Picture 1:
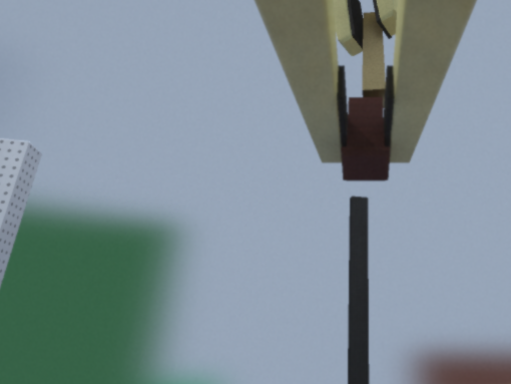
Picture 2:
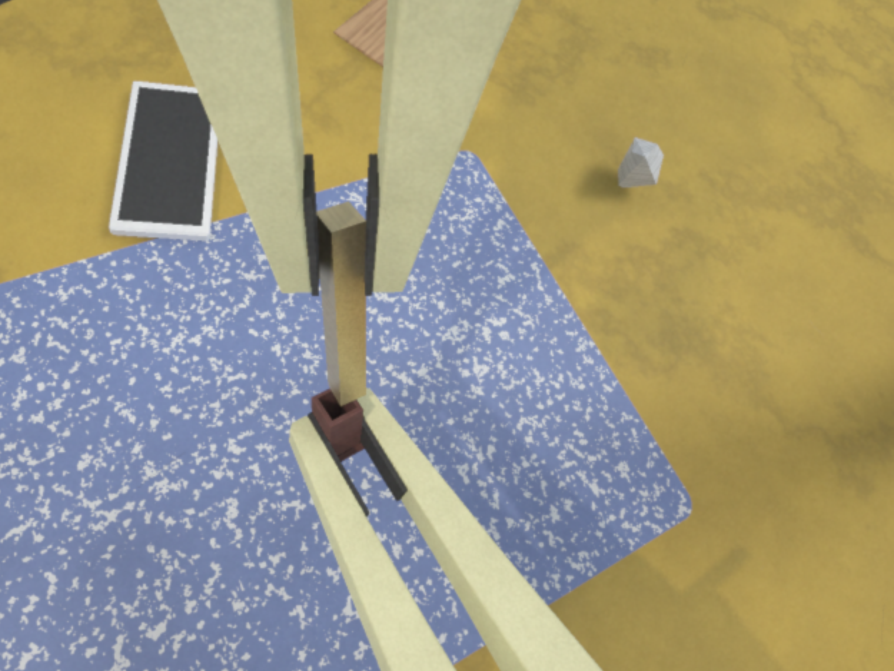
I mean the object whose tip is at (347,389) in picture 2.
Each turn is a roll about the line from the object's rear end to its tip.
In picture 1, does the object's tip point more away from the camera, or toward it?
toward

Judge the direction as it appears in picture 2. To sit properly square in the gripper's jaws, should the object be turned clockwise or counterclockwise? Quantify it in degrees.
26.5 deg clockwise

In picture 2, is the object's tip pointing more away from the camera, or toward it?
away

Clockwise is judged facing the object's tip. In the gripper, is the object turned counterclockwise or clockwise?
clockwise

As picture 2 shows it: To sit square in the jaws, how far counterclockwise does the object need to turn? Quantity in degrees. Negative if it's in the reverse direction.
-26.5

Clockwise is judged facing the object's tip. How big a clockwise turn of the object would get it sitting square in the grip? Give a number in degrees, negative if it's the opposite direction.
-26.5
